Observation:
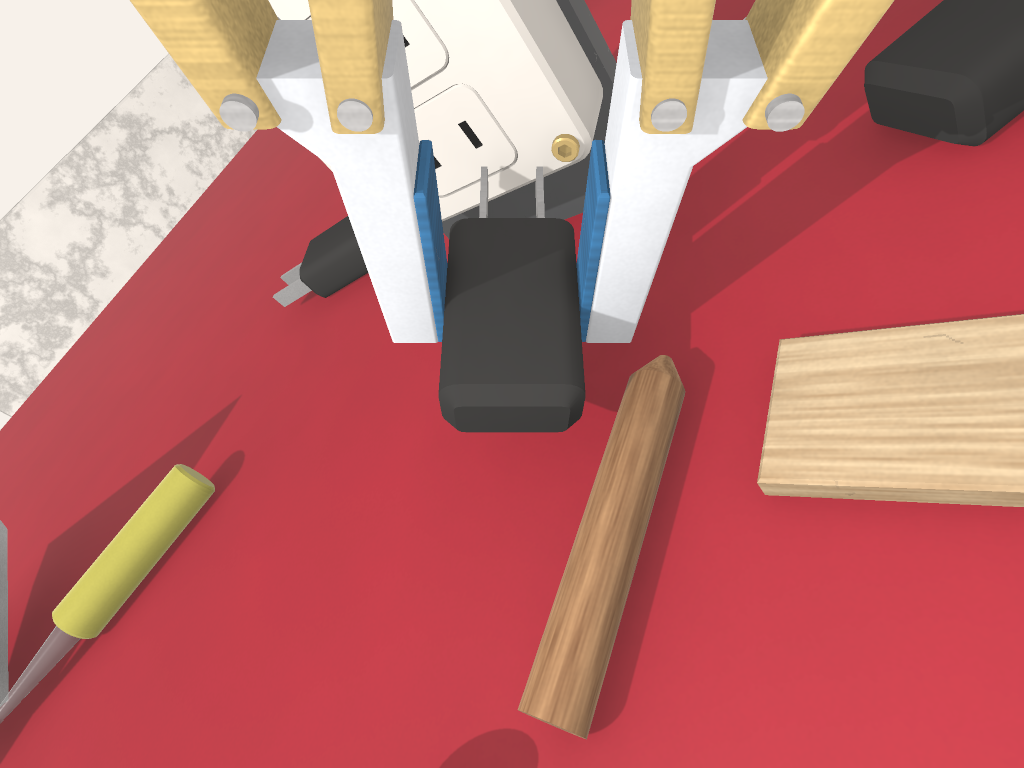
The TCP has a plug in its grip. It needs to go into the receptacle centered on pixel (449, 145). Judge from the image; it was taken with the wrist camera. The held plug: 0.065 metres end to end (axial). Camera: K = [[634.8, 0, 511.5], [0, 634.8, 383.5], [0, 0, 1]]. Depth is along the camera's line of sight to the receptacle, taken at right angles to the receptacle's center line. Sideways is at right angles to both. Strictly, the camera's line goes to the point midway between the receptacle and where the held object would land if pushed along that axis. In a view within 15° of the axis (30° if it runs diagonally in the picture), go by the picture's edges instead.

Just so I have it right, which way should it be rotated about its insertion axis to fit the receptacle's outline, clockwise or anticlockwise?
Anticlockwise
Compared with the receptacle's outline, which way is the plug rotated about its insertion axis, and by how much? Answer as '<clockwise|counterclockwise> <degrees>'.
clockwise 35
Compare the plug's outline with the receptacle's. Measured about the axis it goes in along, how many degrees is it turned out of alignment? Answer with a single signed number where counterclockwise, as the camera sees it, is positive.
-35 degrees
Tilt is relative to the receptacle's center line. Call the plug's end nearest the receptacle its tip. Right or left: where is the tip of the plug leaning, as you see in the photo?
left
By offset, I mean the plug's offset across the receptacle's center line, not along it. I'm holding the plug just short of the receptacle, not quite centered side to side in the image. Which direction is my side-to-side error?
Rightward.
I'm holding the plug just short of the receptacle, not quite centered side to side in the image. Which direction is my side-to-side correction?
Leftward.
